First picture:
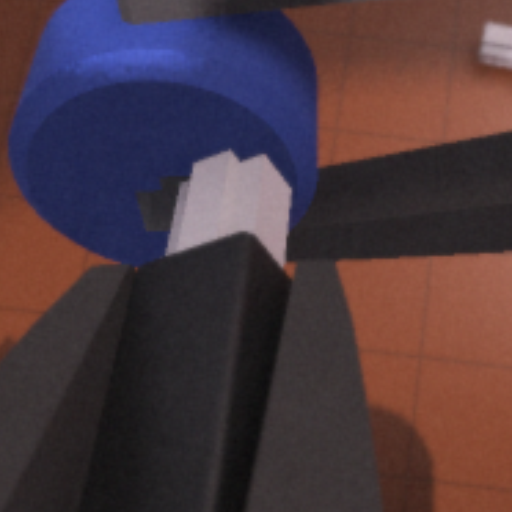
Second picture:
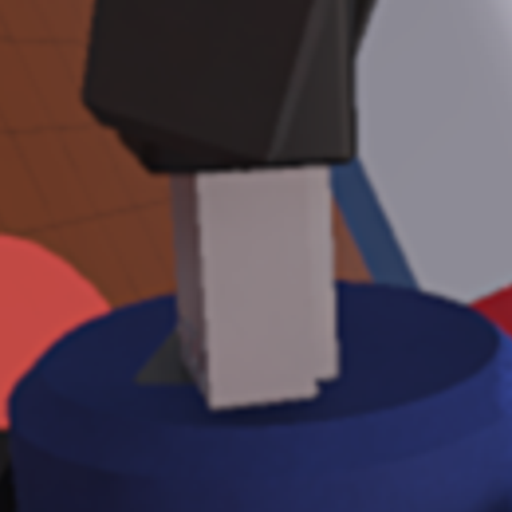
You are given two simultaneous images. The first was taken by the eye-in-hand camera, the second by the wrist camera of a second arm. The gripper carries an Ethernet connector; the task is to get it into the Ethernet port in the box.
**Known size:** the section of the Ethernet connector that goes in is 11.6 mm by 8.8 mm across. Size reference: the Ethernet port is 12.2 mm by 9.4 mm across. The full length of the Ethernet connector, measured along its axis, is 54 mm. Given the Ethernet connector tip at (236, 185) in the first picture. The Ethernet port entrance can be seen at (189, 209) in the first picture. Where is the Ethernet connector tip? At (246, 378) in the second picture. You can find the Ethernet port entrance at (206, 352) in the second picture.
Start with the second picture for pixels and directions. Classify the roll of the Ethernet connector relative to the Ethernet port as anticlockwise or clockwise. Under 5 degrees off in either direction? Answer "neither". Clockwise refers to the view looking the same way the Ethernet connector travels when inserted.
anticlockwise
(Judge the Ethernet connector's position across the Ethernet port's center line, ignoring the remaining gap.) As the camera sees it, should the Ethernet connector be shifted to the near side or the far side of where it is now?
the far side
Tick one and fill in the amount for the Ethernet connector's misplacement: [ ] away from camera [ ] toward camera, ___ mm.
Toward camera, 7.2 mm
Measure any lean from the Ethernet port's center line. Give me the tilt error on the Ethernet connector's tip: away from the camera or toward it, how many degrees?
Toward the camera, 3°
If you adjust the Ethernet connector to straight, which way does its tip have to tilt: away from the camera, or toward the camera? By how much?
Away from the camera, 3 degrees
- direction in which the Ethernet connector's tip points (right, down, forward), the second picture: [-0.01, 0.97, 0.26]
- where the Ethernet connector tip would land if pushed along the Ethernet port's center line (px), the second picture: (246, 385)
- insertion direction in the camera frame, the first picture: [-0.06, -0.69, 0.72]
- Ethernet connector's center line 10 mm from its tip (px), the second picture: (238, 231)
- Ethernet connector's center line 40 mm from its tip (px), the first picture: (189, 486)
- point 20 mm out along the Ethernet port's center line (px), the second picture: (184, 69)
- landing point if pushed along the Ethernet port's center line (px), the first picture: (236, 182)
